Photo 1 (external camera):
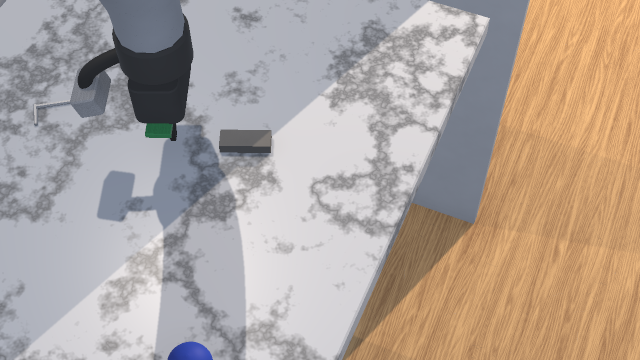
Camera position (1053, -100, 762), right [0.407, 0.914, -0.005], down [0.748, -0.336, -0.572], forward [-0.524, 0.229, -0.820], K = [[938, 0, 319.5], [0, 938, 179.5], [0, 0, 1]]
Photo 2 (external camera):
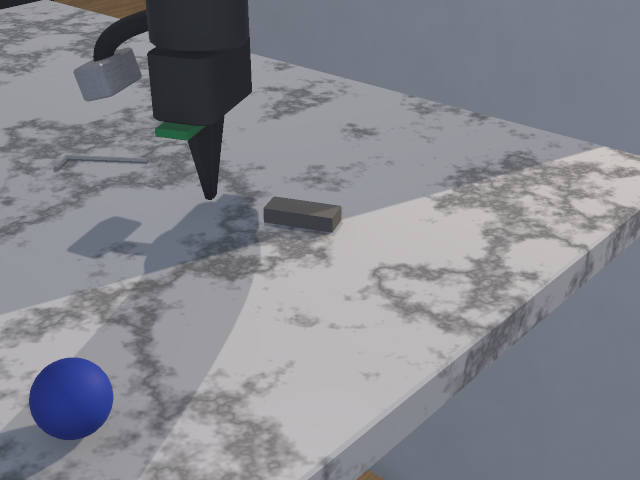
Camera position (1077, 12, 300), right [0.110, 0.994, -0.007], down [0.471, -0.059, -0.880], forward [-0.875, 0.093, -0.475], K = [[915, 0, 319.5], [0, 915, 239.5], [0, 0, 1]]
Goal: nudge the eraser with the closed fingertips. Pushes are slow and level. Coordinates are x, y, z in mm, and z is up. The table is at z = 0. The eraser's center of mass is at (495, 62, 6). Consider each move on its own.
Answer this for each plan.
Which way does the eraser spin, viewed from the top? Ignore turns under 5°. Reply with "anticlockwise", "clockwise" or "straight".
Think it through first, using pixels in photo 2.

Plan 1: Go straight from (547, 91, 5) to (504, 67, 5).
Center of mass: (302, 214)
Path: (353, 246) to (311, 219)
The line of the push goes through the center of mass.
The fingertip meets that side 55° from head-on, so it slides along it, and the force ends up right of the center of mass.
That turns it counterclockwise.
Answer: anticlockwise

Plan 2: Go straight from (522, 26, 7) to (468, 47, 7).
Center of mass: (302, 214)
Path: (253, 232) to (279, 197)
Looking along the push, its line passes 24 mm left of the center of mass.
Pushing on the left turns it clockwise.
Answer: clockwise

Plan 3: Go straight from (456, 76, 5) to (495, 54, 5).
Center of mass: (302, 214)
Path: (316, 190) to (290, 215)
Looking along the push, its line passes 7 mm right of the center of mass.
Pushing on the right turns it counterclockwise.
Answer: anticlockwise
